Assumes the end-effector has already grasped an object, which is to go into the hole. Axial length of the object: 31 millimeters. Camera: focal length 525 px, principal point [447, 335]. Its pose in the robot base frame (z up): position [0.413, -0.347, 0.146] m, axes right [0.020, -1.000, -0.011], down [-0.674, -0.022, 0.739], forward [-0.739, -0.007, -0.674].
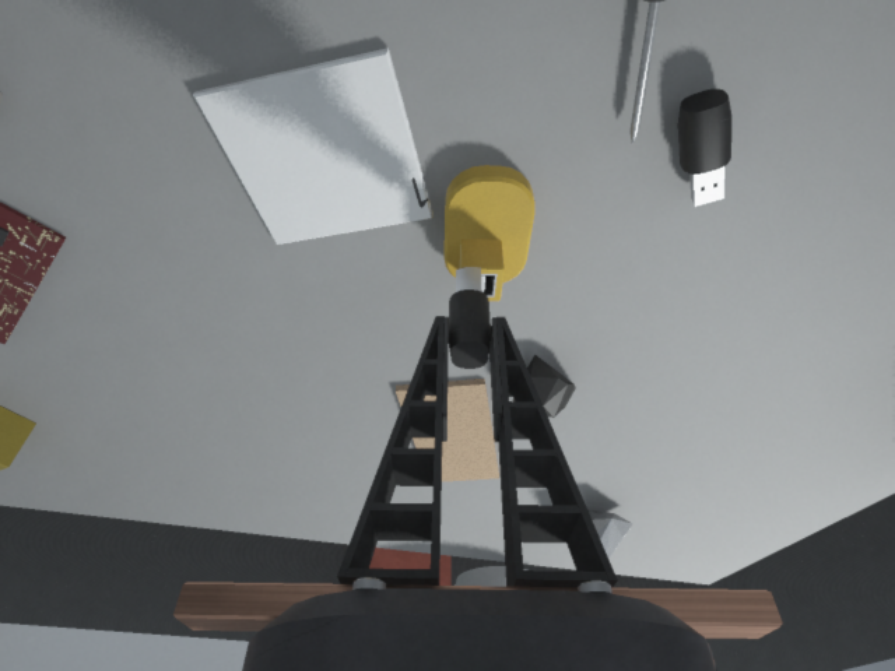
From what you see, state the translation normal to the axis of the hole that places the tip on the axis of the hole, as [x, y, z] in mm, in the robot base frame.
[-6.4, -4.5, 0.0]
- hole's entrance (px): [481, 285]
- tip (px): [468, 276]
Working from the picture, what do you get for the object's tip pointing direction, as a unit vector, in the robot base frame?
[0.01, 0.00, -1.00]
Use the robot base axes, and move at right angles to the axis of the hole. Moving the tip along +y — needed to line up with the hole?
no
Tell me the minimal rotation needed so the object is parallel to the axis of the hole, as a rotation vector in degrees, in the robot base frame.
[0, 0, 0]
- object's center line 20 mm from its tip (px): [469, 325]
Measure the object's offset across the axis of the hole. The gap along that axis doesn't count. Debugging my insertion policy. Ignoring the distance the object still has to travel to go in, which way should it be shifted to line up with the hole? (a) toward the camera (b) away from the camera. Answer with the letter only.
b
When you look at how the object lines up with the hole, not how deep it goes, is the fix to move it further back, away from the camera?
Yes
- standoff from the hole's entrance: 3.3 mm
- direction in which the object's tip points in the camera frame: [0.01, -0.74, 0.67]
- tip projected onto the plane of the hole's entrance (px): [468, 269]
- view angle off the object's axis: 42°
